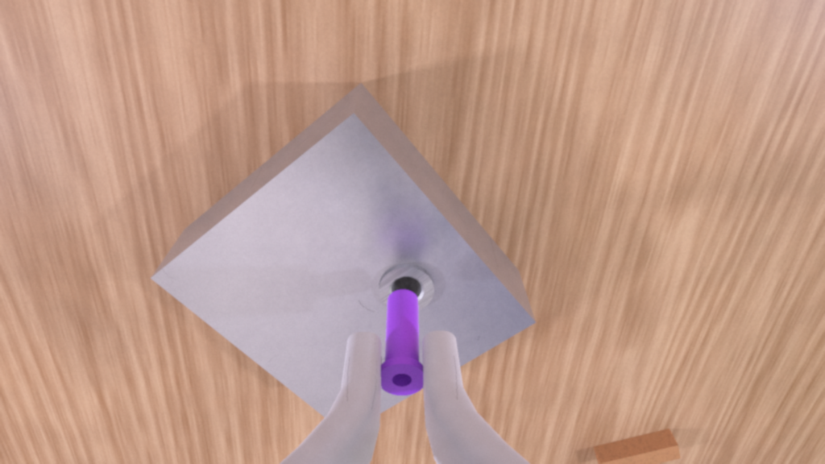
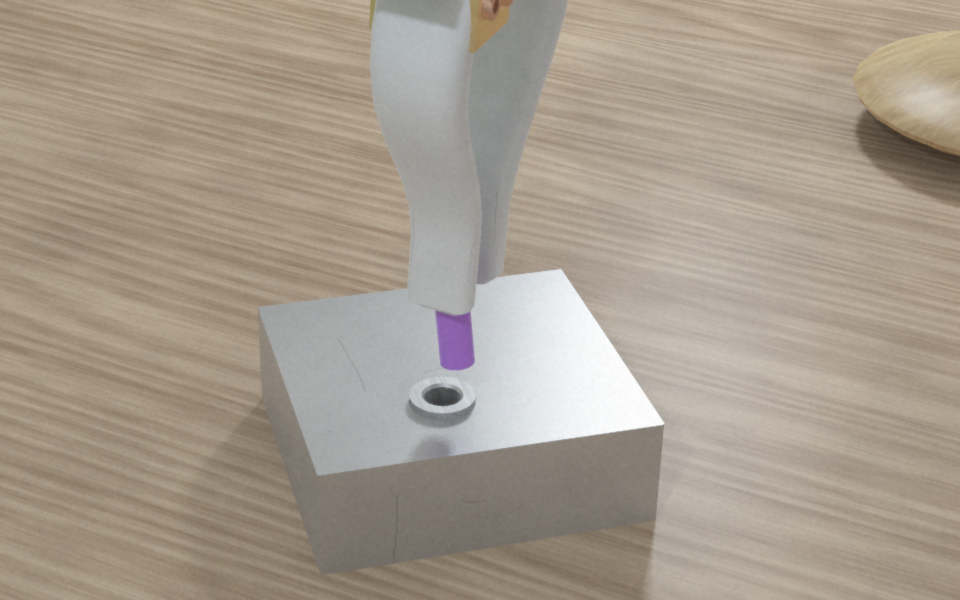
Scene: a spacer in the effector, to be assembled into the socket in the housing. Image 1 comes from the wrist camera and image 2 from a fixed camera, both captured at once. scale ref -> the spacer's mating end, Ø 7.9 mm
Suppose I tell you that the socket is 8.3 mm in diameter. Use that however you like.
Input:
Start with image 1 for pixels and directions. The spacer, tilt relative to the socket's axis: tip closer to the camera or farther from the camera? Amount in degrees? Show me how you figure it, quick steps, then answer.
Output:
Tip at (402, 301)
20 mm back along its center line: (402, 361)
If it were straight, that would be at (402, 354)
The difference has a component of 7.1 px farther from the camera
At about 3.34 px/mm, that's 7.1 / 3.34 = 2.1 mm
Its rear end leans asin(2.1 / 20) = 6° that way, so its tip points closer to the camera
Answer: 6° closer
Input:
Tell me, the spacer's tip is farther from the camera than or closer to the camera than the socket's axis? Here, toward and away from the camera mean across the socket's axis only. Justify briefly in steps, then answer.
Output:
Image 1: tip at (402, 301), socket at (406, 290)
Image 2: tip at (457, 361), socket at (442, 394)
Let g be the gap along the axis, d the offset away from image 1's camera, and s the offset to the right in image 1
s ≈ -1.0 mm
In image 1 it looks 2.7 mm out along the axis: 0.58 g + 0.81 d = 2.7
In image 2 it looks 7.4 mm out along the axis: 0.84 g + 0.21 d - 0.5 s = 7.4
Solving: g = 9.0 mm, d = -3.1 mm
Answer: closer
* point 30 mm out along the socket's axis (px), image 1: (407, 367)
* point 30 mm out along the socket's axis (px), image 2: (443, 280)
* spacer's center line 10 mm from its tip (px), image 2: (454, 322)
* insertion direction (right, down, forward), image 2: [-0.02, 0.86, 0.50]
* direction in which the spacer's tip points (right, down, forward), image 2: [0.07, 0.89, 0.46]
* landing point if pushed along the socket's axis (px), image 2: (457, 395)
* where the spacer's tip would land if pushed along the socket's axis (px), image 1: (402, 281)
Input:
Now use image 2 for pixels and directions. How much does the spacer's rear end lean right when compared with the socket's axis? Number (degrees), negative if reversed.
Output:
-5
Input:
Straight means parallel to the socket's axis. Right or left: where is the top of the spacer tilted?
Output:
left
